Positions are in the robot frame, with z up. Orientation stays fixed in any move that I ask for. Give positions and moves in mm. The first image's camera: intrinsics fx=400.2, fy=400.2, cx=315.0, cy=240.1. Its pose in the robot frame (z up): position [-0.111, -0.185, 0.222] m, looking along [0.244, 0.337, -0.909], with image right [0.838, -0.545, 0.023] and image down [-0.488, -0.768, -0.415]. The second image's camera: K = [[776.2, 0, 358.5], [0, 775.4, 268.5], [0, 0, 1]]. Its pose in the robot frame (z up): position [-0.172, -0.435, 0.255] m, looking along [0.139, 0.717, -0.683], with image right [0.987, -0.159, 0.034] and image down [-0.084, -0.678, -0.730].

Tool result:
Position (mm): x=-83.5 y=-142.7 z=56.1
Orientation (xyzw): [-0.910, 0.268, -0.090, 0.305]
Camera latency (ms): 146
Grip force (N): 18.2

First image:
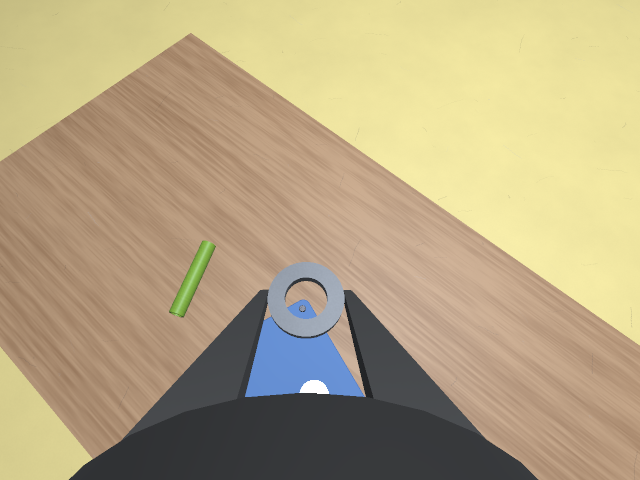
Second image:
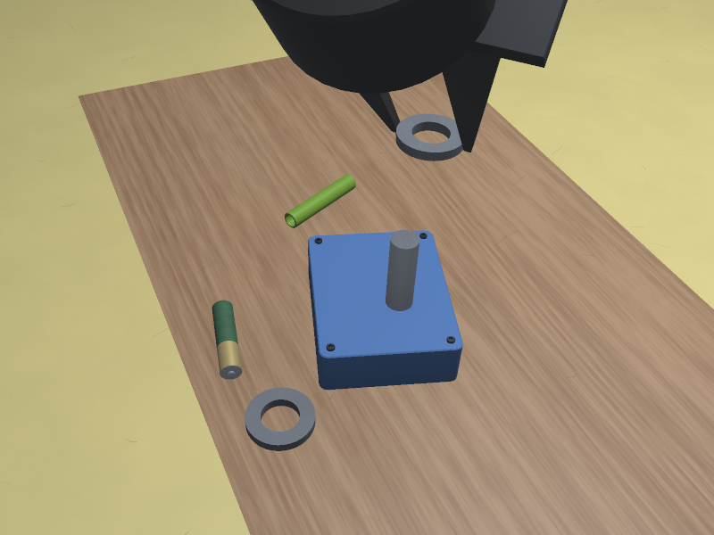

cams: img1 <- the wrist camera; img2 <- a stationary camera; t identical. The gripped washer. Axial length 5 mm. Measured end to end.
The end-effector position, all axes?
x=-83.5 y=-142.7 z=56.1
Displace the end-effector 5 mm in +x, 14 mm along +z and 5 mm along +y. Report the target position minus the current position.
x=5.0 y=5.0 z=14.0
